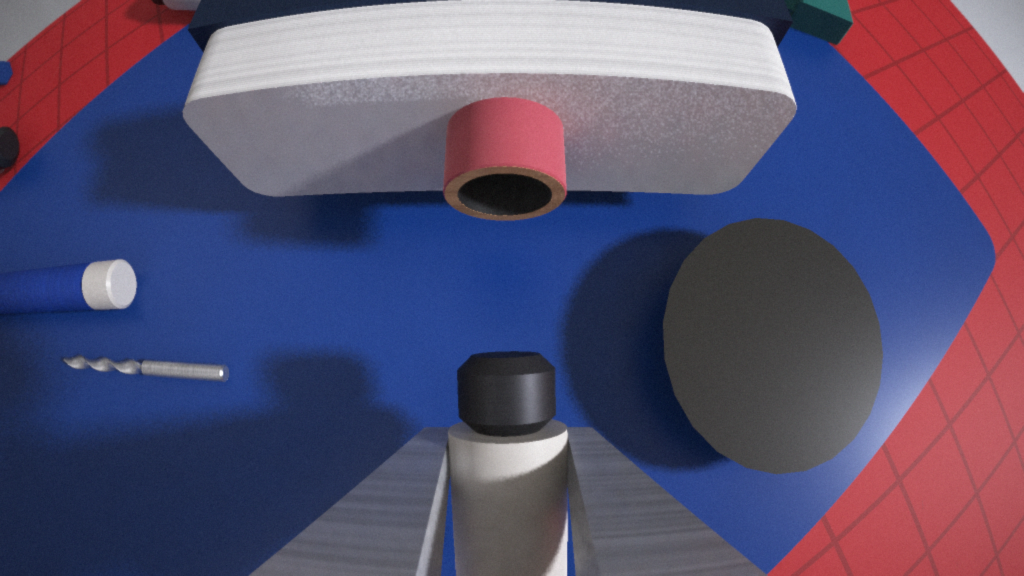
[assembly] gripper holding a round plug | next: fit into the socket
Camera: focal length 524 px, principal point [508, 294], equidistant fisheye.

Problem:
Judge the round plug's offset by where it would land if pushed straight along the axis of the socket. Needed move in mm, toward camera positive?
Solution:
4 mm
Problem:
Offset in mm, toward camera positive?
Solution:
-4 mm
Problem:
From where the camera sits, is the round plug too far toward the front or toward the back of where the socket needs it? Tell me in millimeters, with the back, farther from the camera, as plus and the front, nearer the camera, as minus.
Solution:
+4 mm
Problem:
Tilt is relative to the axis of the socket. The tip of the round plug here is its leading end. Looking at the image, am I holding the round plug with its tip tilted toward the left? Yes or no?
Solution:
Yes
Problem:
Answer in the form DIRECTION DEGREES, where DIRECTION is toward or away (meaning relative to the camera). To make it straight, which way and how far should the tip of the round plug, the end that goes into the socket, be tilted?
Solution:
away 15
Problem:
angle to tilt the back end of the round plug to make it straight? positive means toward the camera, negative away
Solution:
+15°
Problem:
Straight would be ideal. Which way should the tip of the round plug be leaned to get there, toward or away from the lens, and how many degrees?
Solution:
Away from the lens, 15°
